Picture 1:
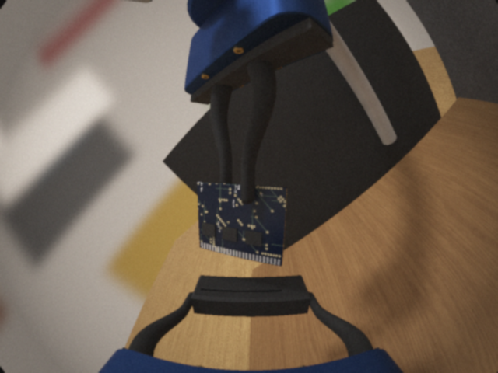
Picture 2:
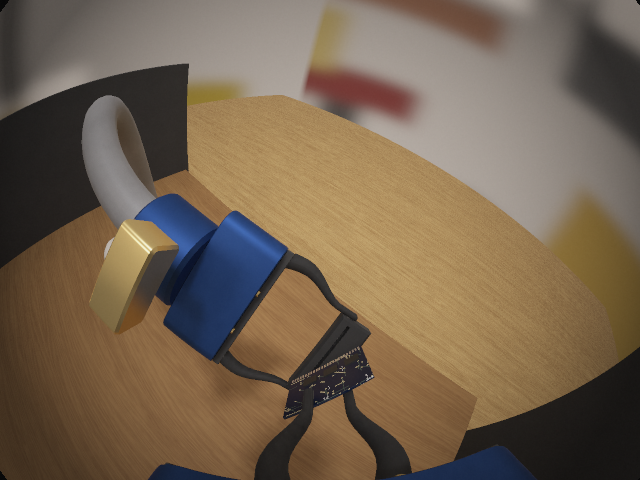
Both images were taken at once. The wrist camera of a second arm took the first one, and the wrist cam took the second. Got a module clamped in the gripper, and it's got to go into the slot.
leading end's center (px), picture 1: (237, 256)
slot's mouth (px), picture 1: (241, 290)
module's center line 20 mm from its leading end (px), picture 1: (237, 223)
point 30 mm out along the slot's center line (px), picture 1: (240, 250)
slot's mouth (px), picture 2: (327, 354)
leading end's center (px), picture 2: (325, 365)
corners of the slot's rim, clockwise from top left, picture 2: (347, 326), (349, 328), (309, 378), (306, 377)
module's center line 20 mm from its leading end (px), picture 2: (326, 380)
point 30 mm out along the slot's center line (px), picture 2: (327, 370)
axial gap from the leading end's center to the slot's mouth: 27.5 mm
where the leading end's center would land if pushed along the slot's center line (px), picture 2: (326, 350)
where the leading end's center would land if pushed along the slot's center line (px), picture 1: (238, 293)
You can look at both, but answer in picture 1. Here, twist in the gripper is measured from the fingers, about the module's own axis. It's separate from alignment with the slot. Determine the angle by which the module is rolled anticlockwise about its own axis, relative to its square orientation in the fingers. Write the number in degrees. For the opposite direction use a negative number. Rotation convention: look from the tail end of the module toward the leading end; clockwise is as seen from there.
28
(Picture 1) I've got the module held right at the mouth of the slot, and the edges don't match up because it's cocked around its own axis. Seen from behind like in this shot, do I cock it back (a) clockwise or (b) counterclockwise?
b
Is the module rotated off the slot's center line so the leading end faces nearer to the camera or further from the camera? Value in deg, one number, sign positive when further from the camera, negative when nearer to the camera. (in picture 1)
-3
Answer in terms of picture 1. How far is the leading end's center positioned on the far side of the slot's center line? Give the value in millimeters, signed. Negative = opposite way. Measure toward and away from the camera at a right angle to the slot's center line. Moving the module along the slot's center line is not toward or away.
-2.3
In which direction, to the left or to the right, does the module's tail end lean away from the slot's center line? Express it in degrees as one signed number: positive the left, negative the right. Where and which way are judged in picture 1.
-1
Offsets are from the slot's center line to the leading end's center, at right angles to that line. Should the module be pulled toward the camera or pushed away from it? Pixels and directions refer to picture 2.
pushed
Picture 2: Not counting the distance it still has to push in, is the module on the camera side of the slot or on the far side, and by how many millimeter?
On the camera side, 2.7 mm.
